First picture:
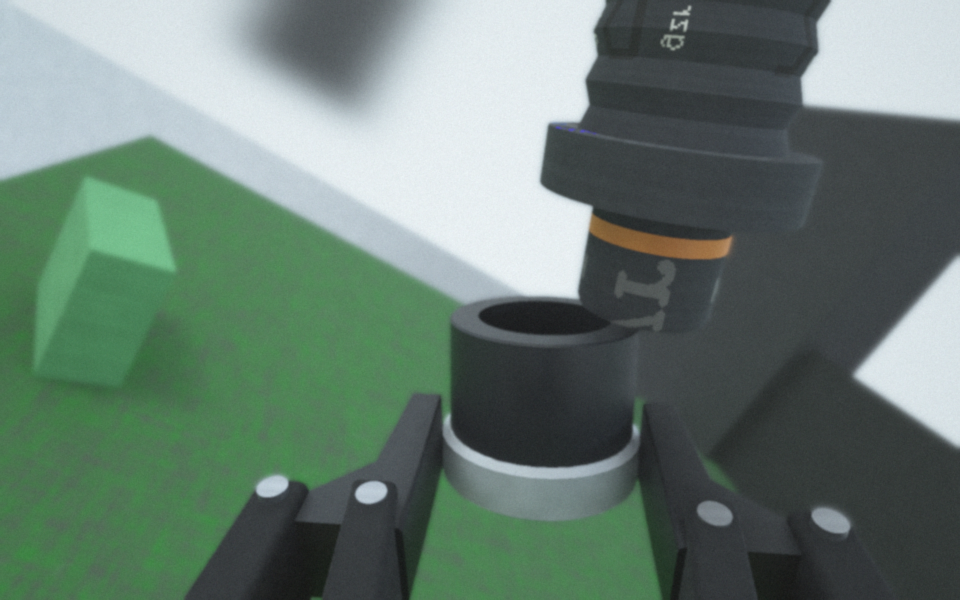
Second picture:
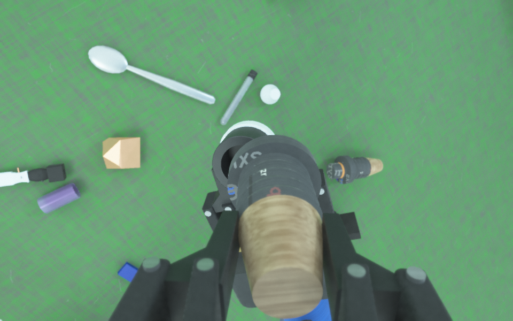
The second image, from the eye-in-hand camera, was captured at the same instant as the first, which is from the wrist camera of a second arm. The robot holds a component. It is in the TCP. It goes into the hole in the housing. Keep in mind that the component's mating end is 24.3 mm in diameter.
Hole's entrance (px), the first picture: (544, 316)
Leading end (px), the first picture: (640, 307)
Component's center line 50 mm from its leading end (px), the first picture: (706, 13)
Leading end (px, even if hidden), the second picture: (271, 159)
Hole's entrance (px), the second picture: (242, 165)
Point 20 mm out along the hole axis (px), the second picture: (235, 179)
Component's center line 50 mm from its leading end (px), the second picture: (277, 209)
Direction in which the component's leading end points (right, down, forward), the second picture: [-0.01, -0.42, 0.91]
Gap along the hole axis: 2 mm
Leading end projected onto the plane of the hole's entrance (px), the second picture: (271, 157)
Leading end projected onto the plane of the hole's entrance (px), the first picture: (639, 318)
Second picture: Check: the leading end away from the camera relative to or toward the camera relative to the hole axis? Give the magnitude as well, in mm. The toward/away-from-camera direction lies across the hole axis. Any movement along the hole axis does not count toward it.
Toward, 11 mm
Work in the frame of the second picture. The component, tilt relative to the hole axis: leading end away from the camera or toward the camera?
Toward
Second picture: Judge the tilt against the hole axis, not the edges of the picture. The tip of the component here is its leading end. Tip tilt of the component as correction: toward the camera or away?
As correction, the tip should be tilted 2° away from the camera.
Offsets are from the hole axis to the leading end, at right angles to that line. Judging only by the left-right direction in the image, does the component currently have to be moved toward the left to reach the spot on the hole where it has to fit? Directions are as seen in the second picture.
Yes
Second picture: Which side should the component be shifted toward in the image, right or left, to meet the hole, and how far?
Left, 14 mm
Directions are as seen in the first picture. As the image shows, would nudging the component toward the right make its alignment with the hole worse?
Yes
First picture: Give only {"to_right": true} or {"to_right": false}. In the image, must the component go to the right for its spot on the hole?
{"to_right": false}
